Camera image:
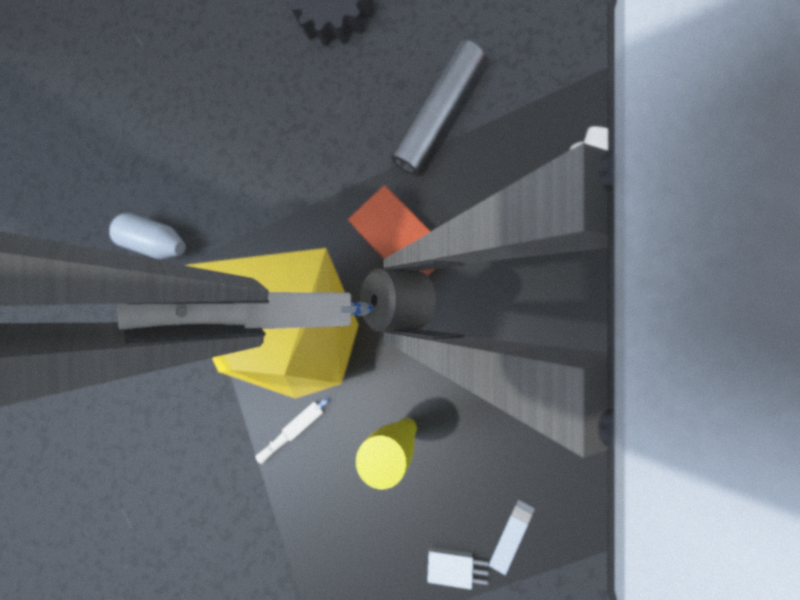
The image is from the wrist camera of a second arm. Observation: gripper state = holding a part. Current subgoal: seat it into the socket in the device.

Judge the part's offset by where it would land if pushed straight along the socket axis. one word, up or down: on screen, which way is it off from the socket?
down
